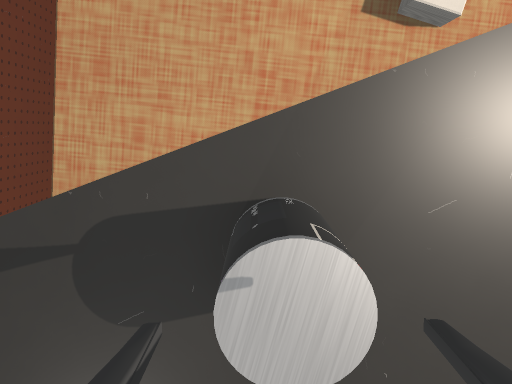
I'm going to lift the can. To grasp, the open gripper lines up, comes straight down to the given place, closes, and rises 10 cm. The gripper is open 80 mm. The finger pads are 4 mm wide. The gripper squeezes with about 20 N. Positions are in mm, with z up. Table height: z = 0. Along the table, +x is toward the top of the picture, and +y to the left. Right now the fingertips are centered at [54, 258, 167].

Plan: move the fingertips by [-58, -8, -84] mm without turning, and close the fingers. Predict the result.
It slips out as the fingers close.

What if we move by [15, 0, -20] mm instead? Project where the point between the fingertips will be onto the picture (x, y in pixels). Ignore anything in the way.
[288, 258]
